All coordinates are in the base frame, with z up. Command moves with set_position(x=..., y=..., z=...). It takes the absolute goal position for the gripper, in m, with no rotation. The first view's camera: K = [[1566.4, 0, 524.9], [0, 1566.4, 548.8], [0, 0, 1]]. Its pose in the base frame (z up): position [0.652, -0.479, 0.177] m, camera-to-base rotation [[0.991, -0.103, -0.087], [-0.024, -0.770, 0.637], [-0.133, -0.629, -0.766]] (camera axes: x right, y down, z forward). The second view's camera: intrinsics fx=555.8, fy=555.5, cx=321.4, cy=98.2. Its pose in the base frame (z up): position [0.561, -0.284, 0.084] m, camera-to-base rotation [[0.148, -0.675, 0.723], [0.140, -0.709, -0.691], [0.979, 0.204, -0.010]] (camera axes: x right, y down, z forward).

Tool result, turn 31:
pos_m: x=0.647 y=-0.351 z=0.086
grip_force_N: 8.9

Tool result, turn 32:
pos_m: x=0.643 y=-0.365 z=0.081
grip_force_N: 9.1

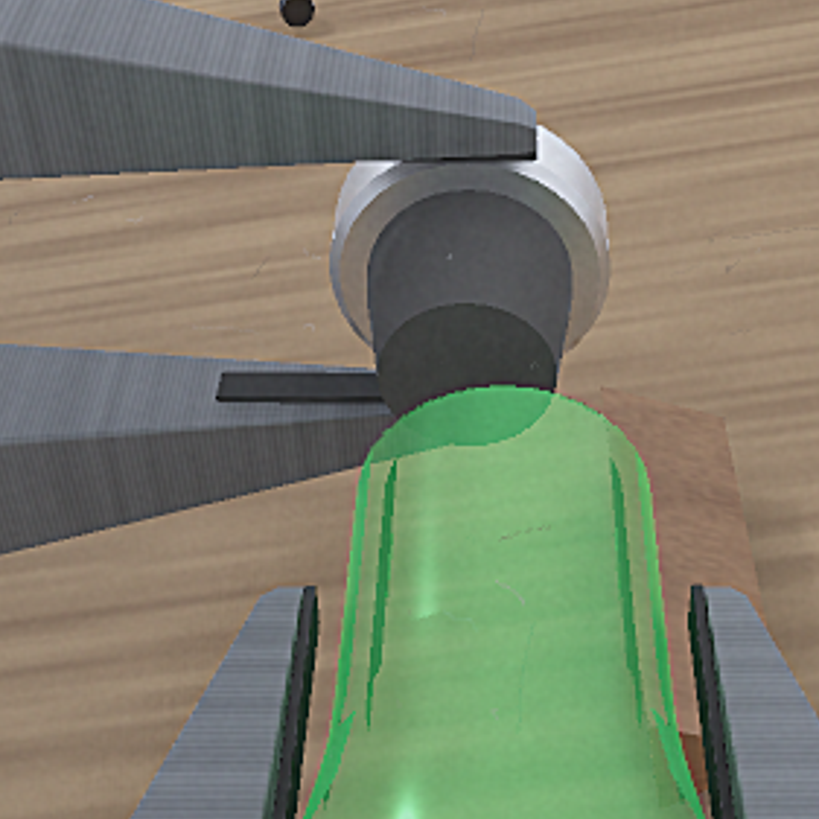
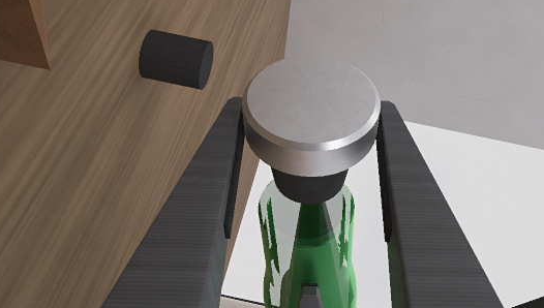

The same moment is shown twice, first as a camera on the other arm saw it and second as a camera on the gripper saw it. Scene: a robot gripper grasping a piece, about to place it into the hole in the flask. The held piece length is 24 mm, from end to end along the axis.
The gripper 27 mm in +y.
set_position(x=0.643, y=-0.338, z=0.081)
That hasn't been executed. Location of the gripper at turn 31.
x=0.647 y=-0.351 z=0.086
